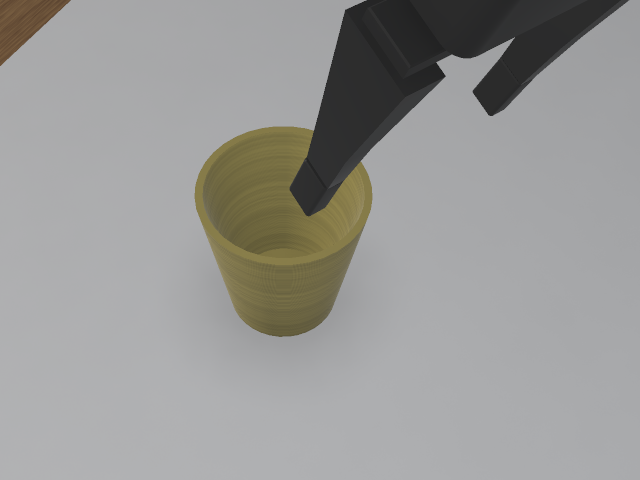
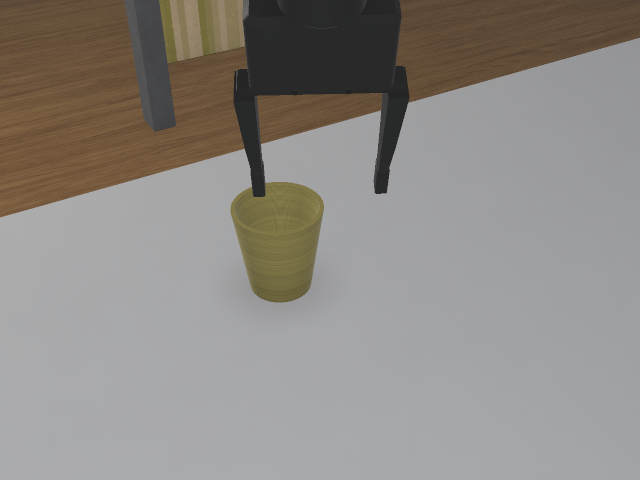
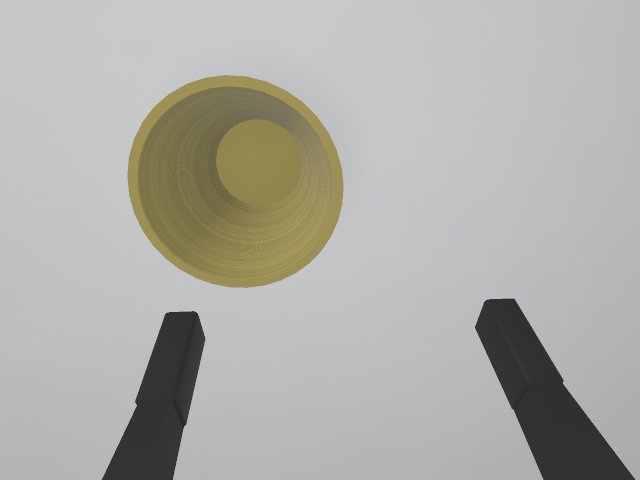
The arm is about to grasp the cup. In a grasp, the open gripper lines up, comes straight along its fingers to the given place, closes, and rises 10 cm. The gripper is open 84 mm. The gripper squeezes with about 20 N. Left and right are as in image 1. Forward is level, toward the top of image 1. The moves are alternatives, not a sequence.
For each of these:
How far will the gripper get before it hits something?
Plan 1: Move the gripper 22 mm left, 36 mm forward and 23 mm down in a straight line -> All the way
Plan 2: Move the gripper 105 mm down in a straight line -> About 37 mm
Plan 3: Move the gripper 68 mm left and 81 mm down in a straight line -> About 49 mm
